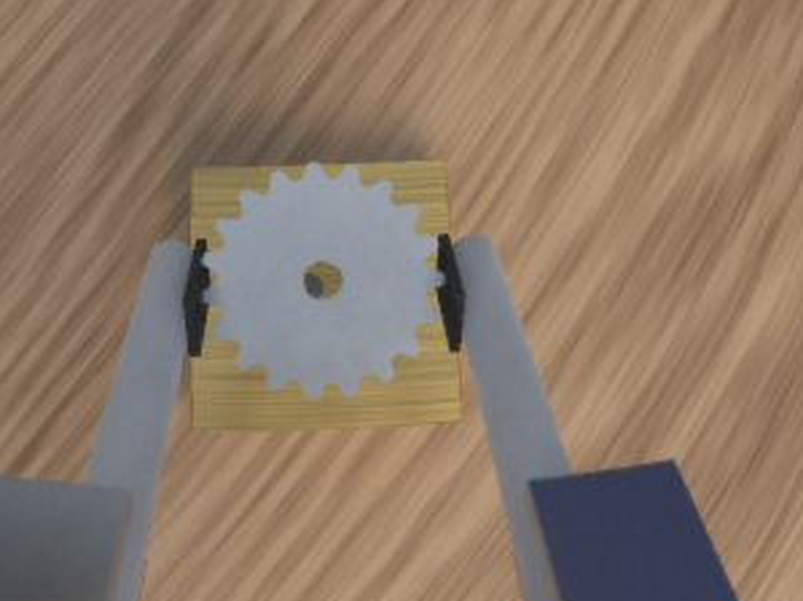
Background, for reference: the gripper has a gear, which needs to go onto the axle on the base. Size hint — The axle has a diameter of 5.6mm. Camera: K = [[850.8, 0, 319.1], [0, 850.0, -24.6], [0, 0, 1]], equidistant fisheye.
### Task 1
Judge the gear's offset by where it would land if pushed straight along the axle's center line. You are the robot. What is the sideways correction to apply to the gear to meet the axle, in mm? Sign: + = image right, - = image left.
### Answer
-2.7 mm

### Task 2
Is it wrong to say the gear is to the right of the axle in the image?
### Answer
No

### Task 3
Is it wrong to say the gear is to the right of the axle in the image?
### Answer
No
